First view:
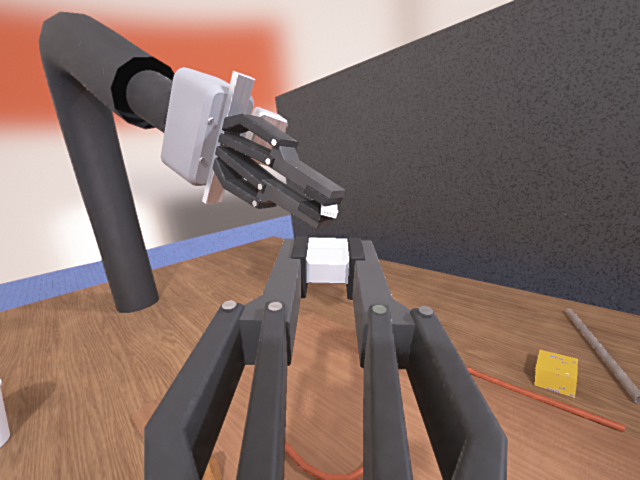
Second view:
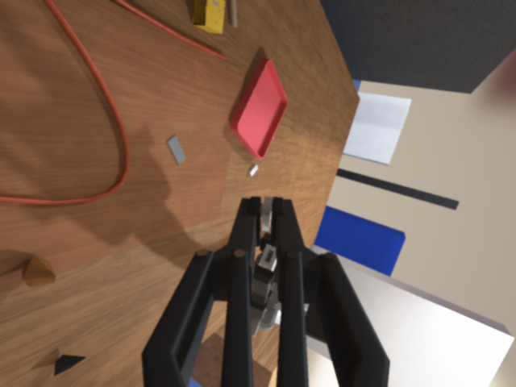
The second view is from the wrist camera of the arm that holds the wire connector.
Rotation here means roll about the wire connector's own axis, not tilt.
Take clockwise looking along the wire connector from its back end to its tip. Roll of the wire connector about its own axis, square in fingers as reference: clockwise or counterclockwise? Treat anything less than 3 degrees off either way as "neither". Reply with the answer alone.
Clockwise

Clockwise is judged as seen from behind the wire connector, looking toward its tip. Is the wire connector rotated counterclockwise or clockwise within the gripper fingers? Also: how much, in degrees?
Clockwise, 7 degrees
